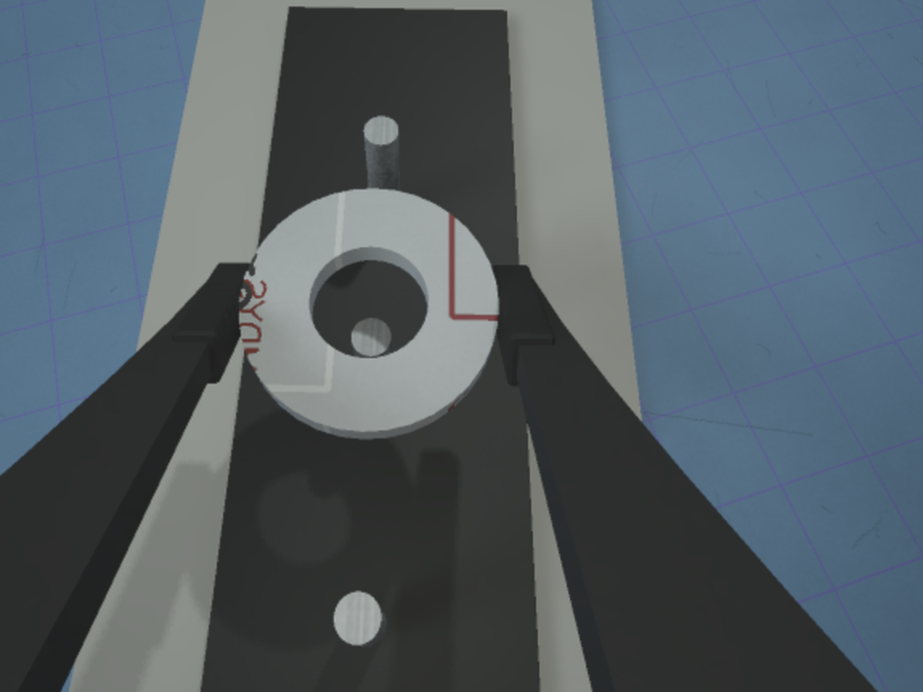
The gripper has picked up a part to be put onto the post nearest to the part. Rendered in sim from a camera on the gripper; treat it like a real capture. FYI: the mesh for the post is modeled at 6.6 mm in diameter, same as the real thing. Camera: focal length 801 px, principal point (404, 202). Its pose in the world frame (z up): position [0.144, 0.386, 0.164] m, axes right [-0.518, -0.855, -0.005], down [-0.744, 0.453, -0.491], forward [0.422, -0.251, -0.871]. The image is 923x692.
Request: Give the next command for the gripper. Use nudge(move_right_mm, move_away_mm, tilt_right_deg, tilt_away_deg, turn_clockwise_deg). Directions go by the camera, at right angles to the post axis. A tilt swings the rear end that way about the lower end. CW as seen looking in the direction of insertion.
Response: nudge(-0.3, -0.2, 0, 0, 0)

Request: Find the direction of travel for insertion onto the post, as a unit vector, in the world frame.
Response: [0.00, 0.00, -1.00]

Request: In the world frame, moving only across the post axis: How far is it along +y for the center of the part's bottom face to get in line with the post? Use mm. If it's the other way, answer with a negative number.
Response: 0.3

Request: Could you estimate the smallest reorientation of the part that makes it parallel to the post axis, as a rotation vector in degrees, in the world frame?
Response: [0, 0, 0]

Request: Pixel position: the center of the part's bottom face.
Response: (370, 312)

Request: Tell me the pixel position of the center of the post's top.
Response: (371, 336)

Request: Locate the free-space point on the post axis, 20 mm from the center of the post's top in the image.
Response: (365, 288)

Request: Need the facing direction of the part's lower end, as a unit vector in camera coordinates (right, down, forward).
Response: [0.00, 0.49, 0.87]

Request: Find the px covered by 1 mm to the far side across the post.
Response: 5.8

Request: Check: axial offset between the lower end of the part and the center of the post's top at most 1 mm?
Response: no

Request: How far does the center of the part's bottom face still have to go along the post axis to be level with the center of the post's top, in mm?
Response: 10.3 mm

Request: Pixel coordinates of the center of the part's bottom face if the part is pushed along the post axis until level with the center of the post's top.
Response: (372, 335)
